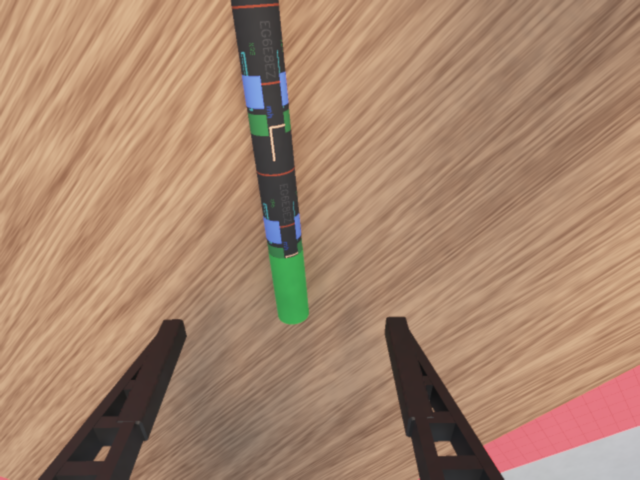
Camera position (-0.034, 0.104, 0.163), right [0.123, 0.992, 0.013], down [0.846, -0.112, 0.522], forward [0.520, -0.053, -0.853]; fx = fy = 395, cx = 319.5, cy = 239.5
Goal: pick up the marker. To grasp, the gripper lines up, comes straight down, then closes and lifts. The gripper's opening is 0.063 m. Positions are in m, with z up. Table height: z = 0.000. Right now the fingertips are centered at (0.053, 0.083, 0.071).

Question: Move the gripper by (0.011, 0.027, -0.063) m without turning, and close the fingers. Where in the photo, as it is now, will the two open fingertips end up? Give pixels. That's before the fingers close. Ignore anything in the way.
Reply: (288, 242) and (423, 241)

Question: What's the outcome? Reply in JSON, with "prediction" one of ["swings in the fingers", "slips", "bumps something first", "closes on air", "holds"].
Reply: {"prediction": "bumps something first"}

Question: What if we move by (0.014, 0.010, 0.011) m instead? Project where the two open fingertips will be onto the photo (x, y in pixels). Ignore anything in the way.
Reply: (220, 383) and (423, 380)

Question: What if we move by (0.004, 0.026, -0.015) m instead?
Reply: (273, 299) and (452, 297)

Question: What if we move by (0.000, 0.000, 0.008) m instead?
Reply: (178, 345) and (388, 343)

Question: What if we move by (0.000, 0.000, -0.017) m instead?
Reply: (199, 293) and (377, 291)

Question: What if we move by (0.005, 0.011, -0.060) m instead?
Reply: (248, 237) and (388, 236)

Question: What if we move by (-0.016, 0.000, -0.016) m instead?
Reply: (184, 257) and (375, 255)

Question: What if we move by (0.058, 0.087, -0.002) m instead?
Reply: (451, 410) and (613, 408)

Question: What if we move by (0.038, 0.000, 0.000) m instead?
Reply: (216, 403) and (388, 401)
